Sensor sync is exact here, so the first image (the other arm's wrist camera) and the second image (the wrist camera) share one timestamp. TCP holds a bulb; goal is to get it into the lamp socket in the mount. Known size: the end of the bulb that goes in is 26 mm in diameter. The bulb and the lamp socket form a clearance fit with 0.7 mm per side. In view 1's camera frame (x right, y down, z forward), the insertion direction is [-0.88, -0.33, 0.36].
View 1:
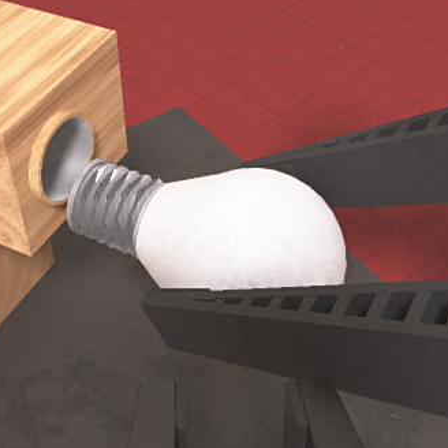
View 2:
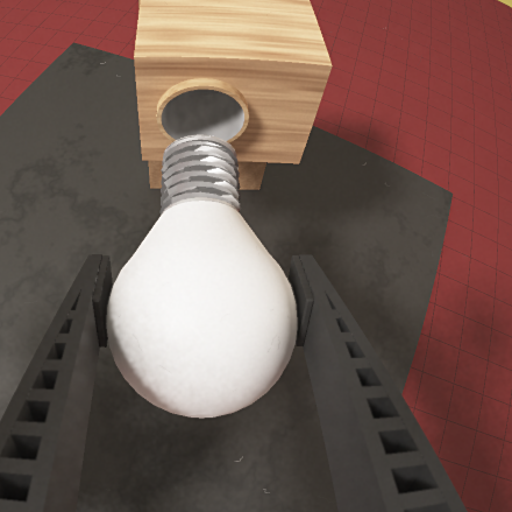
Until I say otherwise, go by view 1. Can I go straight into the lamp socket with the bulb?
Not yet. Move the bulb 8.3 mm up in the image and 8.3 mm closer to the camera. Then slide it straight in.
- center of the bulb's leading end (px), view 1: (87, 194)
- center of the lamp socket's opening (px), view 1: (67, 159)
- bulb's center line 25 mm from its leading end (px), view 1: (155, 221)
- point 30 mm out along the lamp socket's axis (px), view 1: (150, 188)
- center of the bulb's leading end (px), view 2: (199, 156)
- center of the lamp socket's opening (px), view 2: (202, 119)
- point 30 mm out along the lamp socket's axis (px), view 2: (205, 193)
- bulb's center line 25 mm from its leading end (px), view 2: (200, 220)
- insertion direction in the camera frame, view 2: [0.00, -0.91, 0.41]
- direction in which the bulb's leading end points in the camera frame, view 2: [0.01, -0.93, 0.38]
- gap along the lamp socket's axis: 6.4 mm
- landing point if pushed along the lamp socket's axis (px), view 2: (199, 142)
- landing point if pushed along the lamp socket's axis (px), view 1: (71, 188)
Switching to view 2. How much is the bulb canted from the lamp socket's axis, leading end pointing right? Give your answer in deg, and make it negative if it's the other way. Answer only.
0.5
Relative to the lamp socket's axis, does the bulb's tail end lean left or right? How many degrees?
0.5° left
